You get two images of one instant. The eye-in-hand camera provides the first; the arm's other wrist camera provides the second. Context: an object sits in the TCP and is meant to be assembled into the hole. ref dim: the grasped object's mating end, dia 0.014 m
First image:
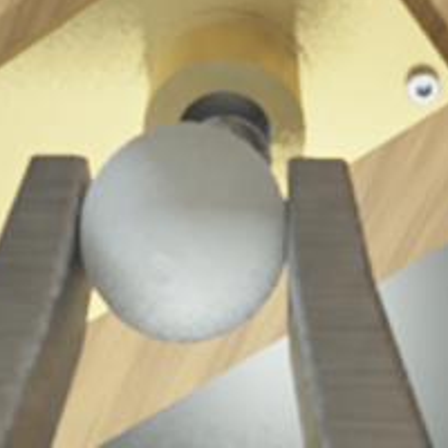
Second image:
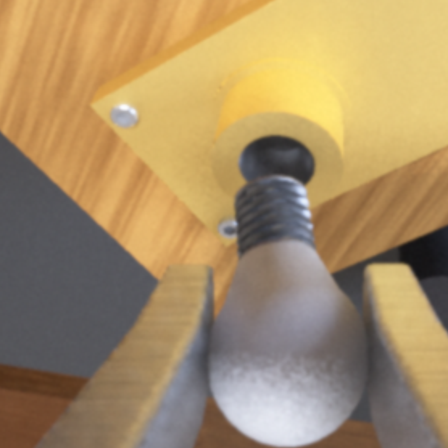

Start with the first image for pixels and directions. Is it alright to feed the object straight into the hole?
Not yet. Tilt the object's back end 10° right and 13° away from the camera, pivoting on its leading end. Shift the object 0.7 mm left. Then push it straight in.
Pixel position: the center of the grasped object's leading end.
[228, 159]
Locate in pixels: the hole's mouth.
[224, 134]
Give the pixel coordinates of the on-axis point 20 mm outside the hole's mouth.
[222, 205]
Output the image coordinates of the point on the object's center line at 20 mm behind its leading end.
[201, 203]
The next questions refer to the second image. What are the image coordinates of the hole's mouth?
[277, 165]
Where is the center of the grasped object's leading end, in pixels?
[270, 195]
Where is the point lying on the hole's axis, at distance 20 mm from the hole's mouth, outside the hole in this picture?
[269, 240]
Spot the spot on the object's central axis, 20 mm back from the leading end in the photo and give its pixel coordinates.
[281, 295]
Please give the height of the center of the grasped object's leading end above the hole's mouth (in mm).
8.3 mm
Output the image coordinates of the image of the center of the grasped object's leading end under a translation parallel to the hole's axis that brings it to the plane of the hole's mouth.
[273, 166]
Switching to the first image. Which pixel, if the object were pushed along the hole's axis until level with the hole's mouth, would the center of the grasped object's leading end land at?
[228, 132]
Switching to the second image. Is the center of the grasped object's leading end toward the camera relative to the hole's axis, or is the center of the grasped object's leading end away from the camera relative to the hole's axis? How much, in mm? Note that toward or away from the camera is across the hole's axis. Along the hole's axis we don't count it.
away, 0.4 mm
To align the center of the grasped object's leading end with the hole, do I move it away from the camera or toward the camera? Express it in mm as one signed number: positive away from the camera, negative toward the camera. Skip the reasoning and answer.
-0.4
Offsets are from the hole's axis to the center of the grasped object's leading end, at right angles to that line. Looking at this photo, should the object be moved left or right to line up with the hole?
It should be moved right.
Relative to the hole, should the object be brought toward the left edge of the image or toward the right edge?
It should be brought toward the right edge.
